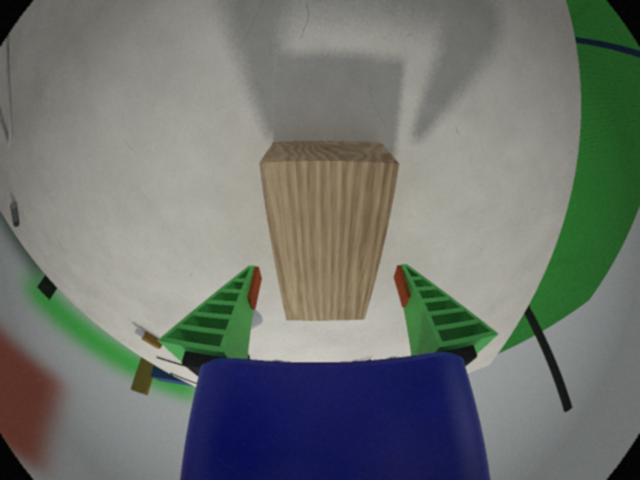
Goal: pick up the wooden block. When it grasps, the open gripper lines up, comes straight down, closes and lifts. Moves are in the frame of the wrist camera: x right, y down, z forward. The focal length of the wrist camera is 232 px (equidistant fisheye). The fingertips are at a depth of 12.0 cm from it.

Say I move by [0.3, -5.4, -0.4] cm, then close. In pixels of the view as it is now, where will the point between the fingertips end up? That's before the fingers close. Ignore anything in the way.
[334, 168]

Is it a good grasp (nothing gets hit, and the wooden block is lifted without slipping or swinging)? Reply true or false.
true
